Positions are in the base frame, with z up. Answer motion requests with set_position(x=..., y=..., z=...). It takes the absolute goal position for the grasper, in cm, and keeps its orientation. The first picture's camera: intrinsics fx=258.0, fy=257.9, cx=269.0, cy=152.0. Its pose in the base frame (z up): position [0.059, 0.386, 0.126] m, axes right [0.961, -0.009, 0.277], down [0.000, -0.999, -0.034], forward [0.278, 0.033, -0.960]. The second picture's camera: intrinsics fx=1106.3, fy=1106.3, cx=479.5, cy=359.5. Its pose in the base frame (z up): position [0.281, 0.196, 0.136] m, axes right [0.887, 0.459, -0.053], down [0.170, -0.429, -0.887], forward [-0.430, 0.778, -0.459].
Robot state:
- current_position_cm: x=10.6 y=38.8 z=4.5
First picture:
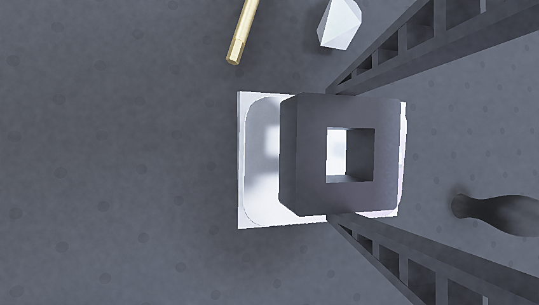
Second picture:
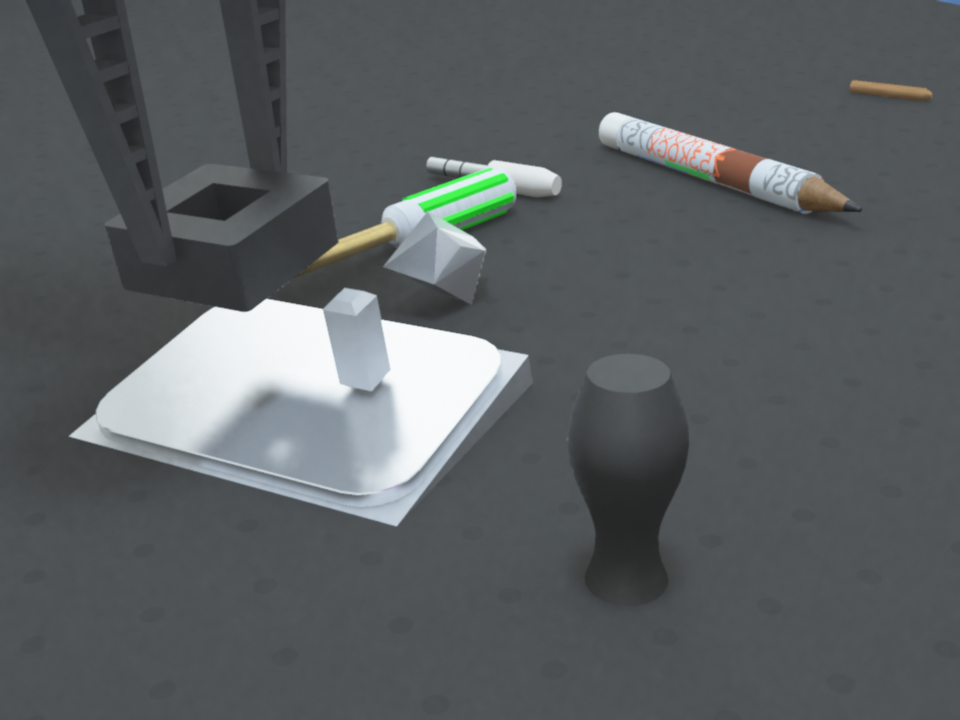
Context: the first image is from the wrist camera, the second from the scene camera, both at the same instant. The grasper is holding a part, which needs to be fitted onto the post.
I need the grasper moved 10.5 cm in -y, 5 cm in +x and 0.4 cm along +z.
set_position(x=15.6, y=28.3, z=4.9)

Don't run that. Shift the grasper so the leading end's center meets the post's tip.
set_position(x=14.1, y=38.5, z=4.4)
